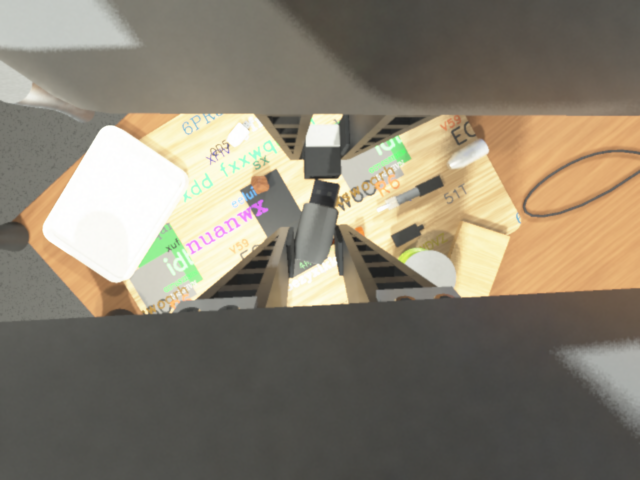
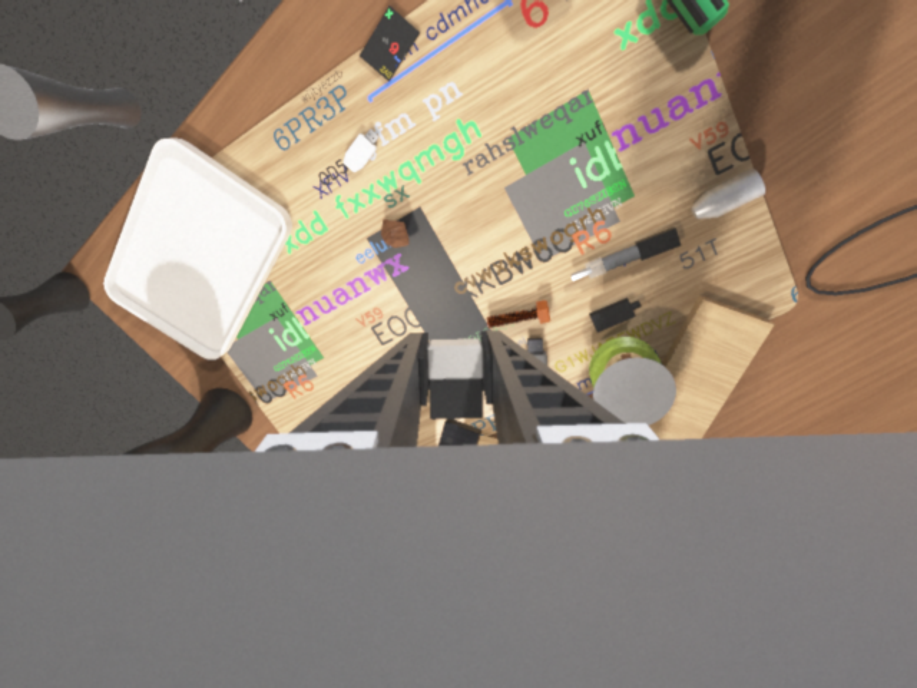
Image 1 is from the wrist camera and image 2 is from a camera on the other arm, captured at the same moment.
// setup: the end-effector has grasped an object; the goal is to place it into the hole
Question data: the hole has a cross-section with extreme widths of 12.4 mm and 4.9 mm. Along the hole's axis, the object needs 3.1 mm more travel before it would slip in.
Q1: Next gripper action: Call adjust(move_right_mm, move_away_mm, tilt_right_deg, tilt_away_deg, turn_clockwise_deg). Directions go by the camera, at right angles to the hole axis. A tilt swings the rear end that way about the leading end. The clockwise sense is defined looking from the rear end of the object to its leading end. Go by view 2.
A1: adjust(-2.1, 2.2, 16, 0, 18)
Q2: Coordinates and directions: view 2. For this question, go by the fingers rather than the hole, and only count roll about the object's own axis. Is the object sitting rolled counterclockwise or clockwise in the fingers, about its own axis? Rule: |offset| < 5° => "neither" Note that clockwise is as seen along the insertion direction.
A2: counterclockwise
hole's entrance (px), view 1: (322,177)
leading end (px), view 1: (327,182)
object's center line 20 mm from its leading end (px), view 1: (317,223)
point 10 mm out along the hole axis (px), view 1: (323,198)
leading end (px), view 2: (463,425)
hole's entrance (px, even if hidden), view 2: (456,413)
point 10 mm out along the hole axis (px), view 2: (457,442)
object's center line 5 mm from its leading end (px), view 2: (459,439)
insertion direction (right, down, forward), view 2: [-0.03, -0.97, -0.25]
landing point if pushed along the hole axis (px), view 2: (463,416)
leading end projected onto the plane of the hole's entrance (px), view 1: (327,175)
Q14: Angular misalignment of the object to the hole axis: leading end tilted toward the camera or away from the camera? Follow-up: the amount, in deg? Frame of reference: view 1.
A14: 1.9° away
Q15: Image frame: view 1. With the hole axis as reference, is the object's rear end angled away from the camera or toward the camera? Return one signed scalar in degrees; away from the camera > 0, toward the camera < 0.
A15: -1.9
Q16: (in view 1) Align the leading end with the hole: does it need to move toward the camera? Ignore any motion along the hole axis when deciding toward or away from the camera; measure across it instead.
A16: no
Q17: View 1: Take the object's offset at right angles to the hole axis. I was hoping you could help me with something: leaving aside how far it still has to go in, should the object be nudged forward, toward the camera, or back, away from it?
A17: back
